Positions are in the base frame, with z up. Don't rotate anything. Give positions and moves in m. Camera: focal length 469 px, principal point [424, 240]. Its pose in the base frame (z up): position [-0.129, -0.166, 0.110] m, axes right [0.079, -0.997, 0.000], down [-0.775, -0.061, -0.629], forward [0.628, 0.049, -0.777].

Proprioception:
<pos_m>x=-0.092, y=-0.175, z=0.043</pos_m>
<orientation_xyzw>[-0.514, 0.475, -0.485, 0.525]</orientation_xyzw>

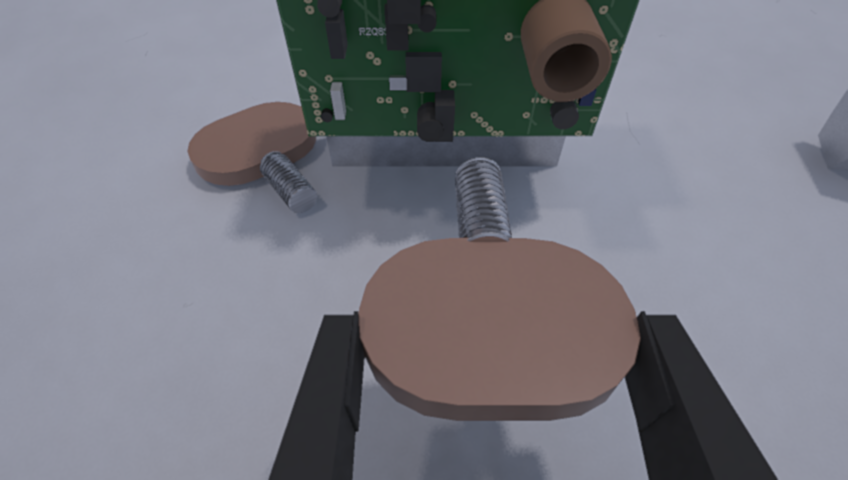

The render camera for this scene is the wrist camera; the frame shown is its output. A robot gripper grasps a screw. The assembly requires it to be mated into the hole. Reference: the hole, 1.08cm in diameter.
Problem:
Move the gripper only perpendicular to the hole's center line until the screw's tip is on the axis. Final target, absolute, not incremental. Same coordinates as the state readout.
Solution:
x=-0.091, y=-0.193, z=0.060
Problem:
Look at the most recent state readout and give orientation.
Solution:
[-0.514, 0.475, -0.485, 0.525]
